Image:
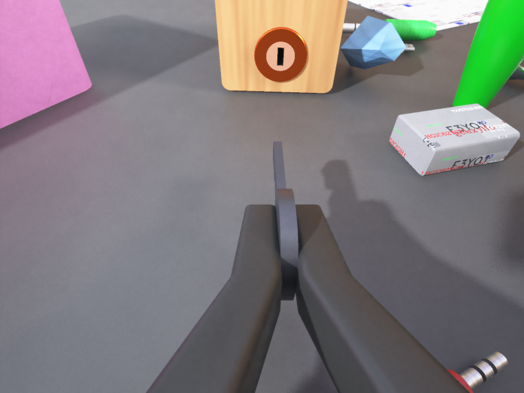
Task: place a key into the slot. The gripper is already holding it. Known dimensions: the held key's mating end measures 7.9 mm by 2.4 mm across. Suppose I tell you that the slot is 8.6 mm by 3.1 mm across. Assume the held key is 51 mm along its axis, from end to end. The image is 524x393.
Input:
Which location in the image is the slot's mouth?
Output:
x=280, y=56
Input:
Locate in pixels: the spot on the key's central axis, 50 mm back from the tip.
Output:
x=287, y=287
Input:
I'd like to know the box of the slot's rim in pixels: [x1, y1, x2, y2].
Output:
[276, 47, 284, 65]
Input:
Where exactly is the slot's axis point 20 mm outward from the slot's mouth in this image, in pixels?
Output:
x=279, y=74
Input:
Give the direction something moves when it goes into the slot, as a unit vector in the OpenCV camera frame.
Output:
[0.07, -0.72, 0.69]
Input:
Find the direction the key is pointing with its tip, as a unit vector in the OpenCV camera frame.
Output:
[0.00, -0.72, 0.70]
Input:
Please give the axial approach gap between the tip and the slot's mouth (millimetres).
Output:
74.5 mm
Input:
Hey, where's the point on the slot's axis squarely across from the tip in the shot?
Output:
x=276, y=148
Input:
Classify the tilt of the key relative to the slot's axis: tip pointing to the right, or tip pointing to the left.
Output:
left
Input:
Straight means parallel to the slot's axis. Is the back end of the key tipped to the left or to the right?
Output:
right
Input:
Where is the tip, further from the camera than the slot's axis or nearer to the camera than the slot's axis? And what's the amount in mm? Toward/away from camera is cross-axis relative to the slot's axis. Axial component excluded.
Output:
nearer, 1.1 mm
